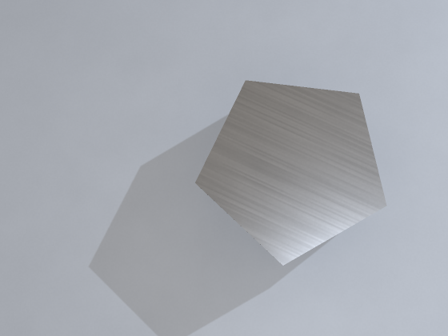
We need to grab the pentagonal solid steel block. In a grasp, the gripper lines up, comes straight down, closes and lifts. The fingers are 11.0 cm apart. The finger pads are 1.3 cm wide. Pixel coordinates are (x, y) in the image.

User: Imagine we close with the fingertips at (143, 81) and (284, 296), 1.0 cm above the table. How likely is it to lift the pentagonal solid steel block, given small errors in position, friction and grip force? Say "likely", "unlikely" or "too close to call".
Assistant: too close to call
